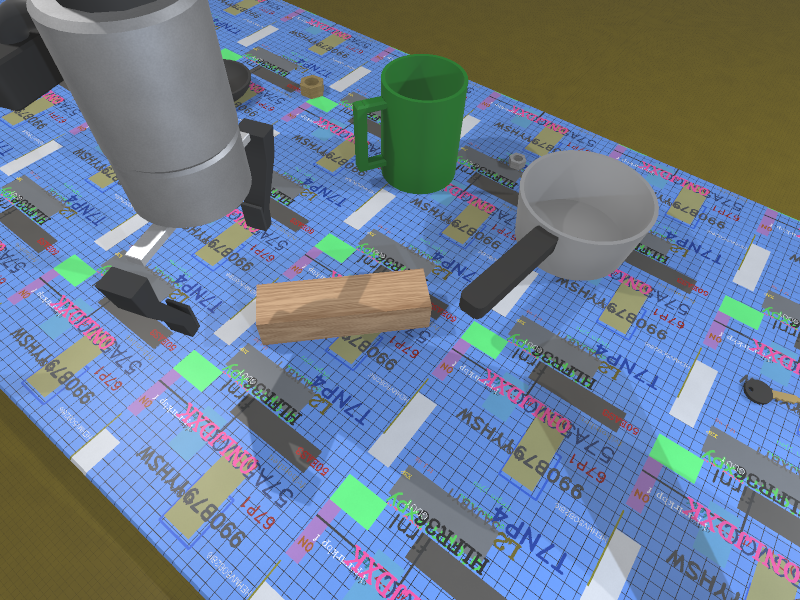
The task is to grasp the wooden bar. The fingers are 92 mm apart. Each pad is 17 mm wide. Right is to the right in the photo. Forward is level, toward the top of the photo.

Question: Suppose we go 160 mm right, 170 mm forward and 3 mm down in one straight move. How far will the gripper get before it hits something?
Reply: About 142 mm
